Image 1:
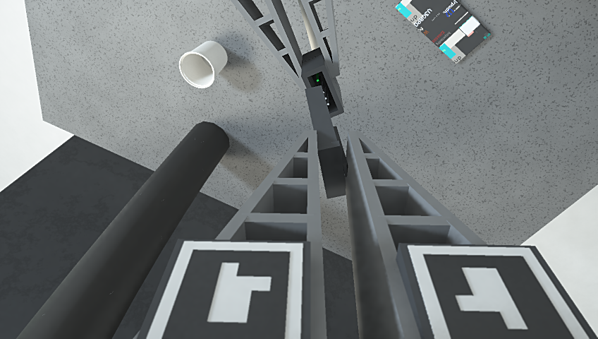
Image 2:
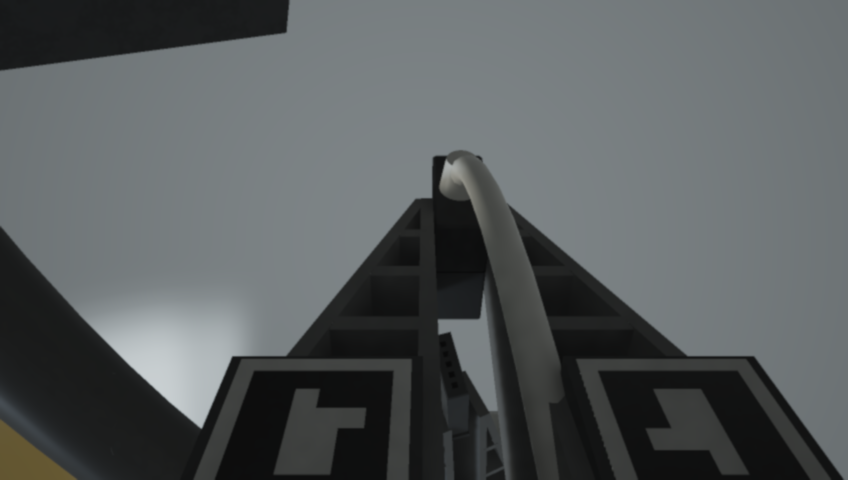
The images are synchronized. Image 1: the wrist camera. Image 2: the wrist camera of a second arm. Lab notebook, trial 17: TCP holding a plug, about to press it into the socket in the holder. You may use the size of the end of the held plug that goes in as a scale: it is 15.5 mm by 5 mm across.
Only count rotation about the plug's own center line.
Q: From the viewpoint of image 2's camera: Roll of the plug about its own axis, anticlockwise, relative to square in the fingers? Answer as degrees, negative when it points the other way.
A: -11

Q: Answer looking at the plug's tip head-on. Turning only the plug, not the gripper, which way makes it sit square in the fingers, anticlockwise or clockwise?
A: Anticlockwise

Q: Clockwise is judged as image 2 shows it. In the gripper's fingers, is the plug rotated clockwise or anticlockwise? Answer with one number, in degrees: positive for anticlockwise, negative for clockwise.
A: -11
